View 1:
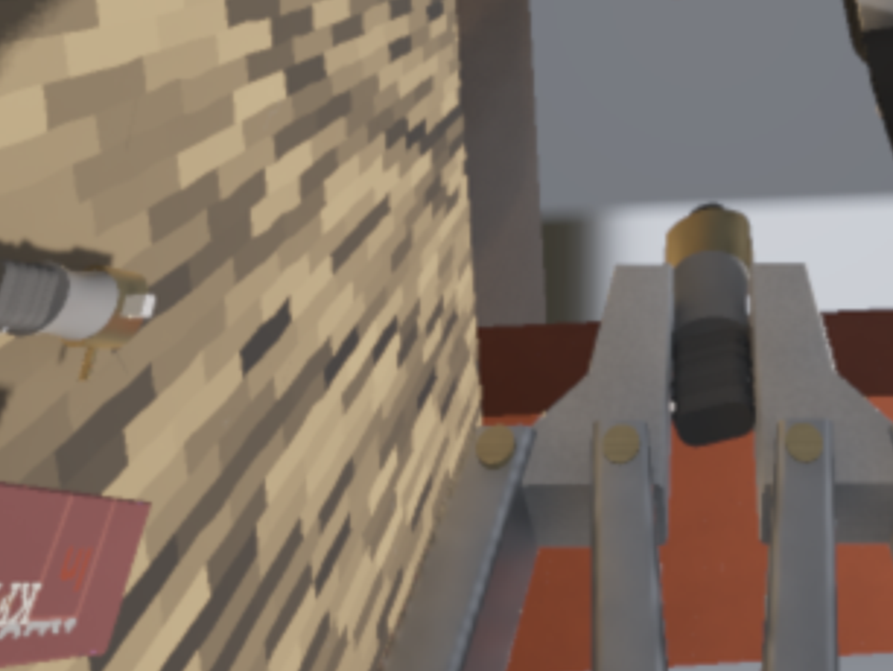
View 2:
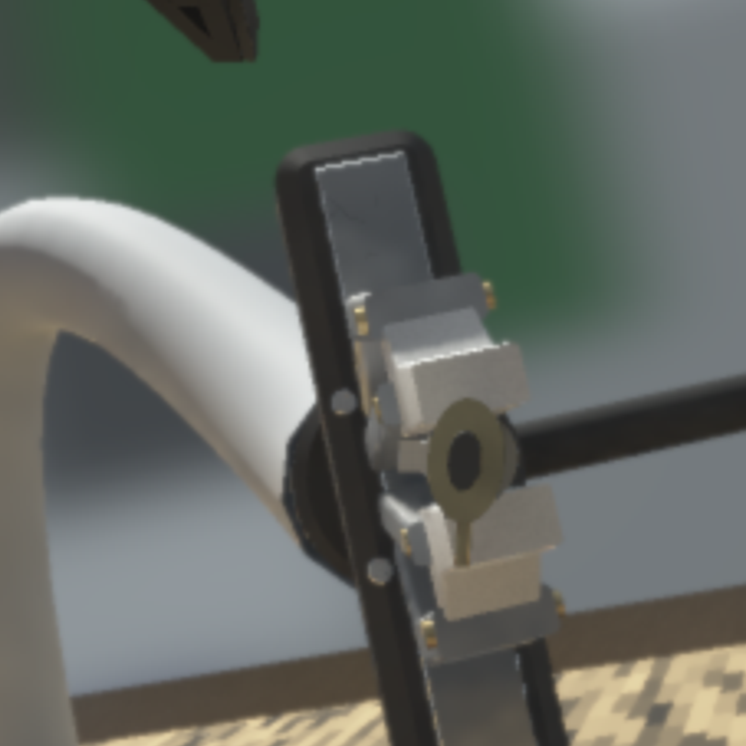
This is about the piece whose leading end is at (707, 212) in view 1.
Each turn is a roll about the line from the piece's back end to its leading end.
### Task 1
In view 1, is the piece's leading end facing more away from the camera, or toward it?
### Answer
Away
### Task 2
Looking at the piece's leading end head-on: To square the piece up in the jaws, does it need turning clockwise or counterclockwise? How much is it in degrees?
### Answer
Counterclockwise, 16°
